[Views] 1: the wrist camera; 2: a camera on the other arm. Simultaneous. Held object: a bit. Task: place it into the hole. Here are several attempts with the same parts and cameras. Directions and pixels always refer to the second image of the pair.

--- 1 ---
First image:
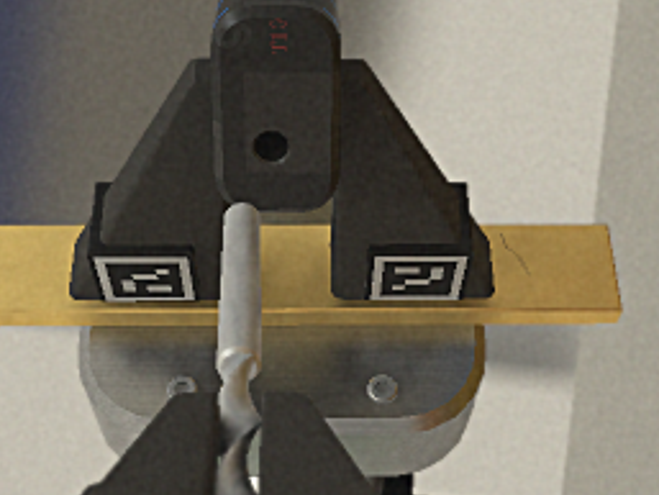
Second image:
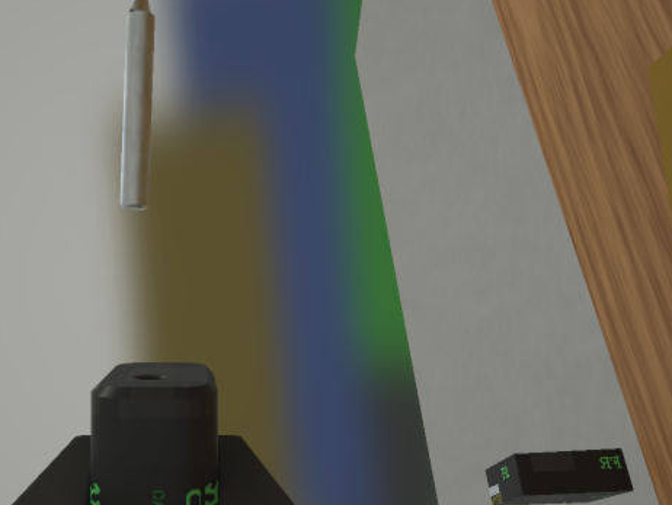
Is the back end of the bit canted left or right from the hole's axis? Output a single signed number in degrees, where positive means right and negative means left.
2
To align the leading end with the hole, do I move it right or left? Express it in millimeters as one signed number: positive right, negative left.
2
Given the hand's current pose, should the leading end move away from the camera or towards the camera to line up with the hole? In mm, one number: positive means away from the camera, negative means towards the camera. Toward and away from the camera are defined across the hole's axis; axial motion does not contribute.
-3

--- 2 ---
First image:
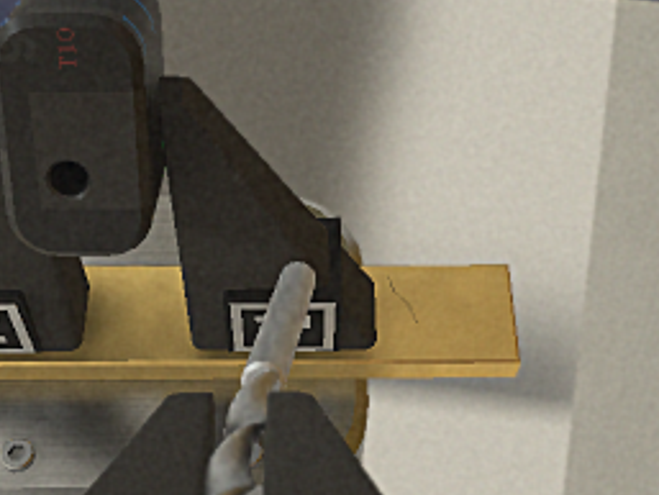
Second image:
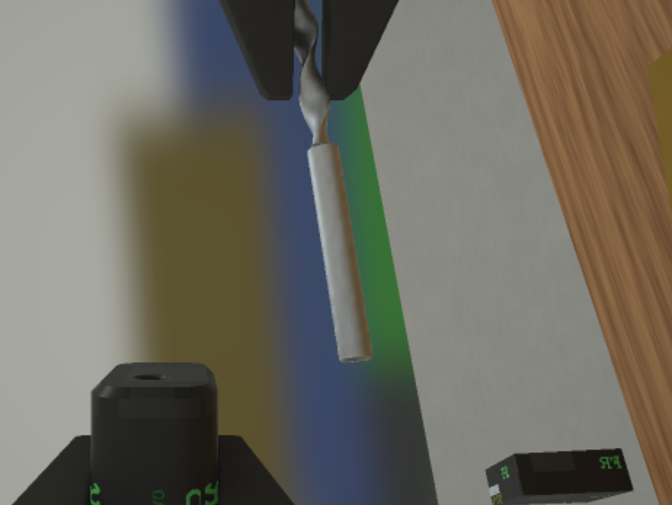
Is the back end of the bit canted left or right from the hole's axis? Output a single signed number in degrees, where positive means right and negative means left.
-7
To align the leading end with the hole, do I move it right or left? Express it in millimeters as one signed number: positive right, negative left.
-26
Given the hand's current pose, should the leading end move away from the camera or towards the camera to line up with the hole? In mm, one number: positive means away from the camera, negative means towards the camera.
9
